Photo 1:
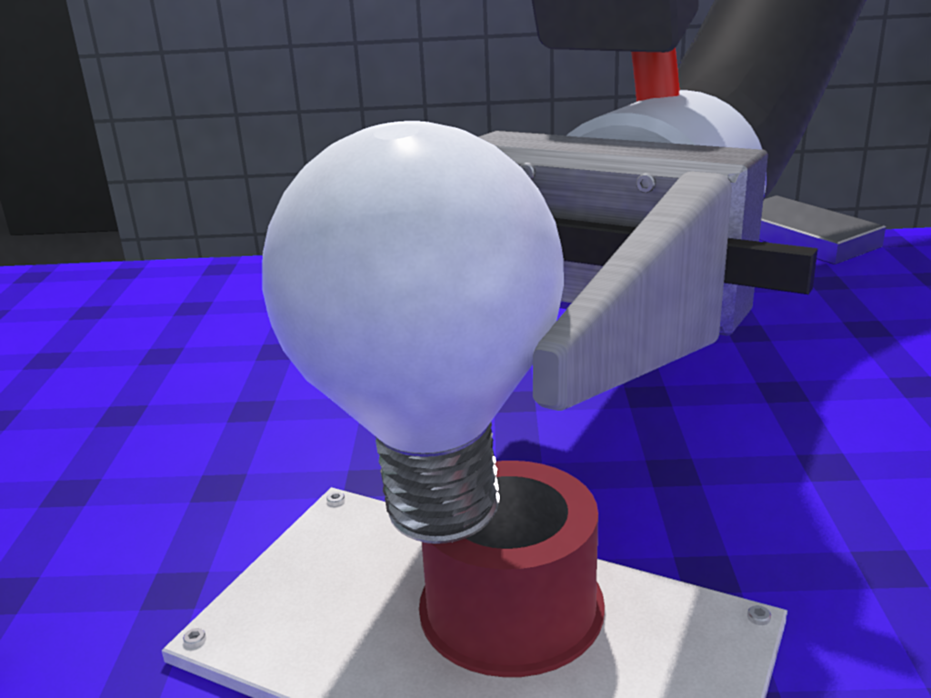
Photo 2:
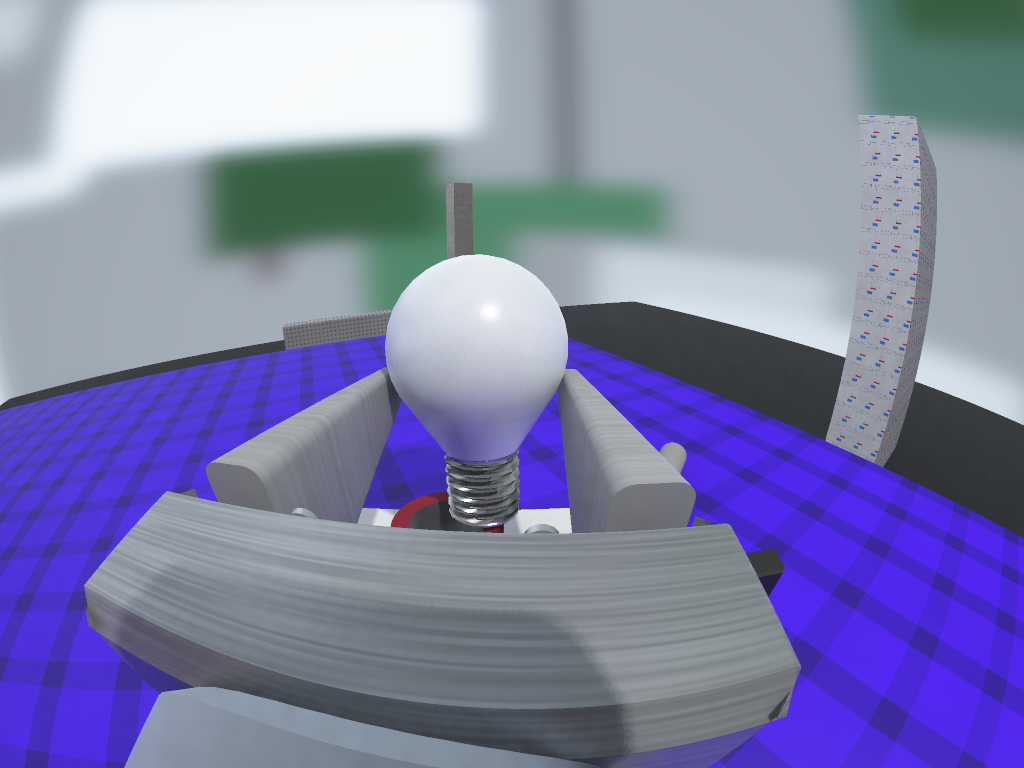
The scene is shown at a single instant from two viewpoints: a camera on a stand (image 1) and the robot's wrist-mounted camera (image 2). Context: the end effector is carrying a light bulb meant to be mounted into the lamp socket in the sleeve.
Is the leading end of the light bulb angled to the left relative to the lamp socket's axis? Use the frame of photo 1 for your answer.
no

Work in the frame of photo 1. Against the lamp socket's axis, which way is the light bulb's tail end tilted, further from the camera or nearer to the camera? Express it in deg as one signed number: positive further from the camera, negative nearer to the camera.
-5

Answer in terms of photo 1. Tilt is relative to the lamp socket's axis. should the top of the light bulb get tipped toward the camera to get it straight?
no

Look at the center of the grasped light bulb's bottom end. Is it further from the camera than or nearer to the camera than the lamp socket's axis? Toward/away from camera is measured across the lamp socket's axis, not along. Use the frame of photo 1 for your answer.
further

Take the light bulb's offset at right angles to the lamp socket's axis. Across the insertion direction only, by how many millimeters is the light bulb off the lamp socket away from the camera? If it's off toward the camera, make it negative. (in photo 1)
+0.9 mm

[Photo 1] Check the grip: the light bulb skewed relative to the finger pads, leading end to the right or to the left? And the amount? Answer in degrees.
2° left
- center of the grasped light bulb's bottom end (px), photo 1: (443, 506)
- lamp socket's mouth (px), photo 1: (508, 510)
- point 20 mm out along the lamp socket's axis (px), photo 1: (505, 435)
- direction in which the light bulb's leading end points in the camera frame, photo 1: [0.08, 0.85, 0.53]
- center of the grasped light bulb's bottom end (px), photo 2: (484, 510)
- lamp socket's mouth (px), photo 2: (446, 523)
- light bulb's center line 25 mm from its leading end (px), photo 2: (481, 447)
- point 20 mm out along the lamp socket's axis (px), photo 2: (441, 476)
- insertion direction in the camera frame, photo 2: [0.00, 0.94, 0.34]
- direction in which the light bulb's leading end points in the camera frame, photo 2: [0.02, 0.97, 0.24]
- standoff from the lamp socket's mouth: 1.3 mm
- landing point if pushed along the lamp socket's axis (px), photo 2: (484, 512)
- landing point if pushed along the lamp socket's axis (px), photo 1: (443, 511)

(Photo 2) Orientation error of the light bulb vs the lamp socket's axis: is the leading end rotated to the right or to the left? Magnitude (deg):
0°
